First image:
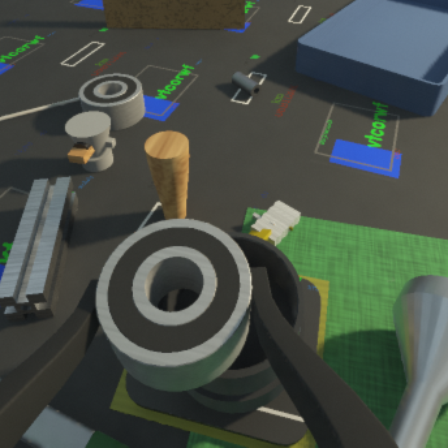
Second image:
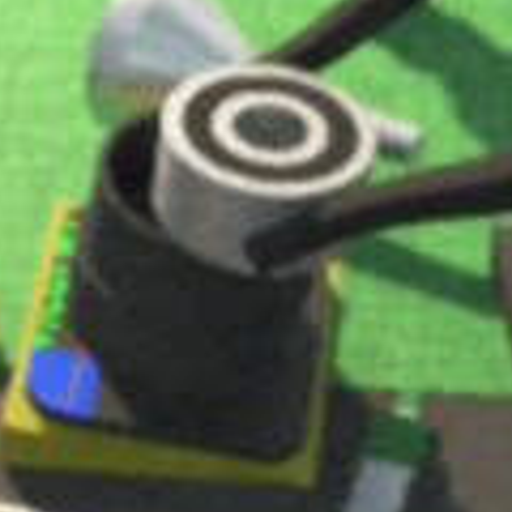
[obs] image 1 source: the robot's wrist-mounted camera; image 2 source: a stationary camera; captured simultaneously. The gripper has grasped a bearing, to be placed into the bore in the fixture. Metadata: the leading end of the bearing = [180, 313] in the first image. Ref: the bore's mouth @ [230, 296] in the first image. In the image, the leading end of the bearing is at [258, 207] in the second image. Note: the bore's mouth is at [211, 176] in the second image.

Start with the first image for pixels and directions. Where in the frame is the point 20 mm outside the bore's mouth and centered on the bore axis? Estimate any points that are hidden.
[227, 271]
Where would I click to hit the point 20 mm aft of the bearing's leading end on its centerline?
[174, 285]
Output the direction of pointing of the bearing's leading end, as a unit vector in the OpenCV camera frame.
[0.01, 0.71, 0.70]
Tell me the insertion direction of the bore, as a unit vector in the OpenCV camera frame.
[0.04, 0.68, 0.73]
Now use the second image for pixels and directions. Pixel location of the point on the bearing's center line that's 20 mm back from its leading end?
[269, 134]
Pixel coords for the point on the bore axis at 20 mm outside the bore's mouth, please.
[225, 106]
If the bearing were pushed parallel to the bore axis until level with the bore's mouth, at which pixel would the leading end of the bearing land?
[254, 226]
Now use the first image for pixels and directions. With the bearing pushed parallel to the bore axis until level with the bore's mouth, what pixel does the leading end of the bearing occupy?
[182, 319]
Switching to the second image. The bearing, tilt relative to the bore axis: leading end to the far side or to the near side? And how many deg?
Near side, 1°
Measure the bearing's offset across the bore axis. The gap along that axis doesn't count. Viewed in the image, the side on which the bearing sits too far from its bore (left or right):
Right
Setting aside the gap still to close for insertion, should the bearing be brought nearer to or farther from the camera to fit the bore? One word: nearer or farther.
farther
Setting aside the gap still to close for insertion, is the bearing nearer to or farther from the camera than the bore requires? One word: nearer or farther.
nearer
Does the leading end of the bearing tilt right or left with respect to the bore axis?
Right
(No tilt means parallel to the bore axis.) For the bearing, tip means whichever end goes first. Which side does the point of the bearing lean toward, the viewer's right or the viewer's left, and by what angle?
The viewer's right, 3°
